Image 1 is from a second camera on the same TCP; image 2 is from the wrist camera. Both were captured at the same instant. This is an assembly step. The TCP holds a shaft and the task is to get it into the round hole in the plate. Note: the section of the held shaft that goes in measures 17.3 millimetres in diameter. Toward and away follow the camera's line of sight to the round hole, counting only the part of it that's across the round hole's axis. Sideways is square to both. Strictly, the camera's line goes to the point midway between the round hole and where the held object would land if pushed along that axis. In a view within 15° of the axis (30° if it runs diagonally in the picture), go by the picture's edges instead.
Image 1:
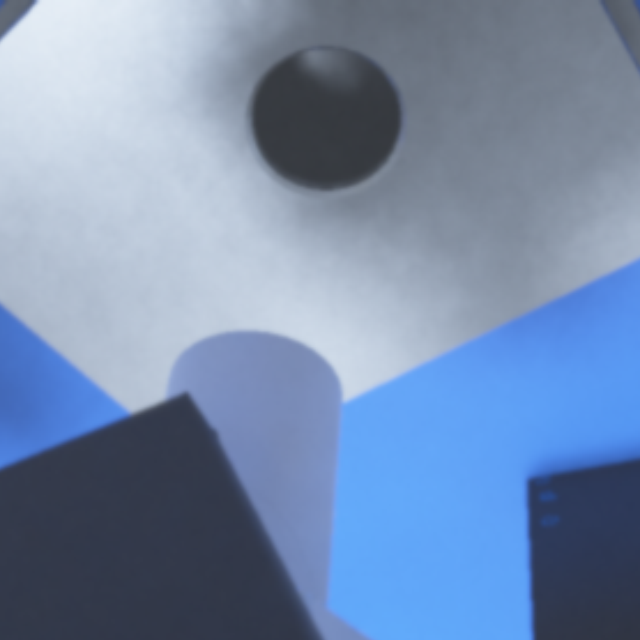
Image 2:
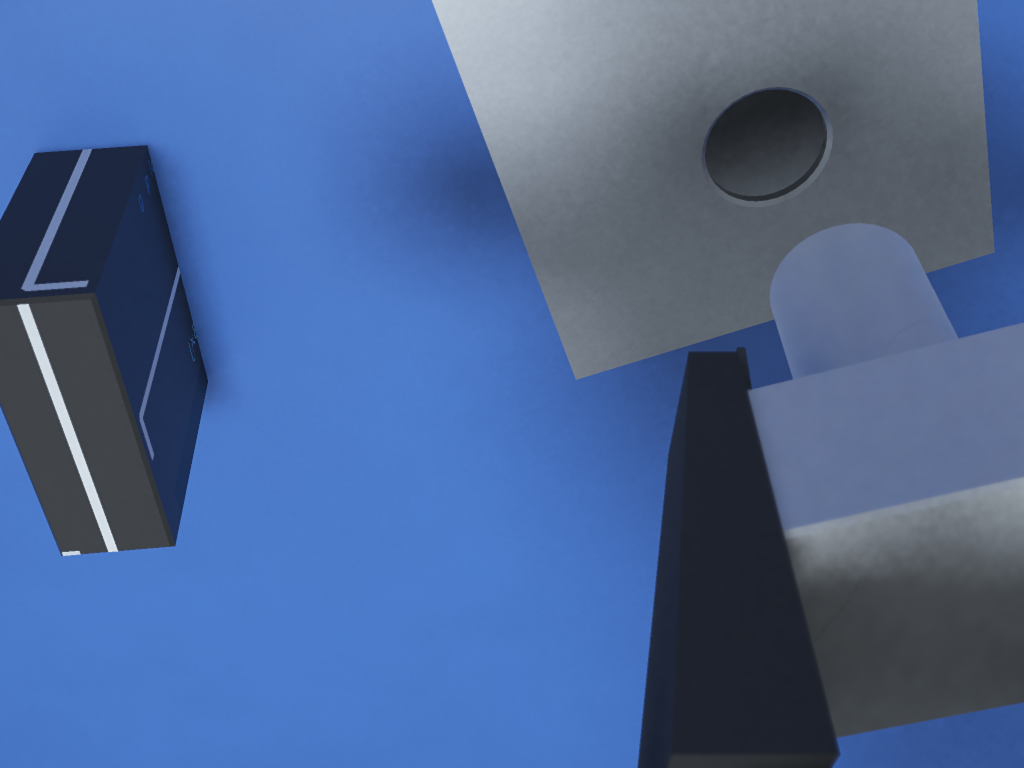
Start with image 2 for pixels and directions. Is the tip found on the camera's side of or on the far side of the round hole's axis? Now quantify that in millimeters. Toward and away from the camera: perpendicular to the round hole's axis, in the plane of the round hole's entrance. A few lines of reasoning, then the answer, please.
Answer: Image 2: tip at (844, 287), round hole at (767, 149)
Image 1: tip at (254, 393), round hole at (324, 127)
Let g be the gap along the axis, d the offset away from image 2's camera, and s the offset to the right in image 2
s ≈ 0.4 mm
In image 2 it looks 18.4 mm out along the axis: 0.53 g + 0.85 d = 18.4
In image 1 it looks 24.8 mm out along the axis: 0.51 g - 0.74 d - 0.44 s = 24.8
Solving: g = 42.2 mm, d = -4.7 mm
Answer: Camera's side, 4.7 mm
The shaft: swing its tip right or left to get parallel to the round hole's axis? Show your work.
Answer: Tip at (844, 287)
30 mm back along its center line: (915, 462)
If it were straight, that would be at (938, 461)
The difference has a component of 20.9 px left
At about 10.78 px/mm, that's 20.9 / 10.78 = 1.9 mm
Its tail end leans asin(1.9 / 30) = 4° that way, so its tip points right
Answer: Left
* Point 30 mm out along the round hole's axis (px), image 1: (299, 287)
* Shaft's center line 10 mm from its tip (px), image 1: (244, 474)
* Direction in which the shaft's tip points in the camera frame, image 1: [0.13, -0.84, 0.53]
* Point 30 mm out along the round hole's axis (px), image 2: (826, 259)
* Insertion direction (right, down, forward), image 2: [-0.09, -0.62, 0.78]
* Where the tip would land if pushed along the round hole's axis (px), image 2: (756, 124)
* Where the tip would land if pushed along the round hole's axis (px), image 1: (299, 152)
